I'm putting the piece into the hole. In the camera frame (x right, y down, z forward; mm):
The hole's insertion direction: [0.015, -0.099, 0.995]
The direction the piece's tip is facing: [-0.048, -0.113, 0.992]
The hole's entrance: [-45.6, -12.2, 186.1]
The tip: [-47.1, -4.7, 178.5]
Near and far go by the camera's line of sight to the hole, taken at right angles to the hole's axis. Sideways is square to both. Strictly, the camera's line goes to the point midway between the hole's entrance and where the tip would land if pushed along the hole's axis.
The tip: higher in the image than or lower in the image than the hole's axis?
Lower
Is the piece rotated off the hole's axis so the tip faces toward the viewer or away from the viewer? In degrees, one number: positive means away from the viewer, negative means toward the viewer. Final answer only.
3
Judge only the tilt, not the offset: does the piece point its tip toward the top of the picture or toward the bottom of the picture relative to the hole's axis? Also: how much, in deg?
2° up
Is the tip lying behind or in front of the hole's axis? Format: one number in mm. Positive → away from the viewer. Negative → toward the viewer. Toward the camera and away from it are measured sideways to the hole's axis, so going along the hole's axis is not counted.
2.6
